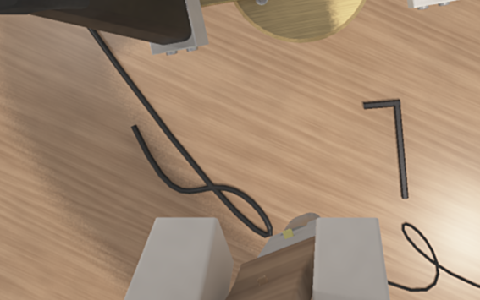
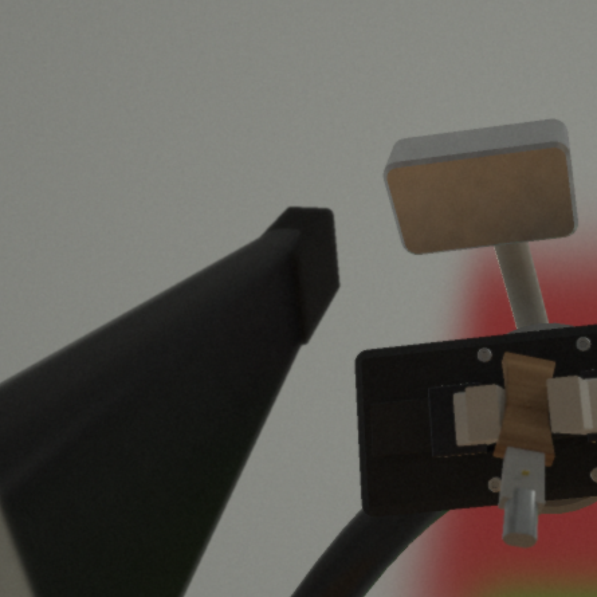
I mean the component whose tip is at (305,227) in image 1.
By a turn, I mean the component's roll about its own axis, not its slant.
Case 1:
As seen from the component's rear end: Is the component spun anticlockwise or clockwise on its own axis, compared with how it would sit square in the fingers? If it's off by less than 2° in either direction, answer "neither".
anticlockwise

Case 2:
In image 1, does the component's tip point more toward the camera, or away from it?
away

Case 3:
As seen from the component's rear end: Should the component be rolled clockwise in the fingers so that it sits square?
yes

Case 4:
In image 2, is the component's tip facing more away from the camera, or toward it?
toward

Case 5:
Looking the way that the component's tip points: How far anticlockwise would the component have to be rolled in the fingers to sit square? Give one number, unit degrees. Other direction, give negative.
-21.3
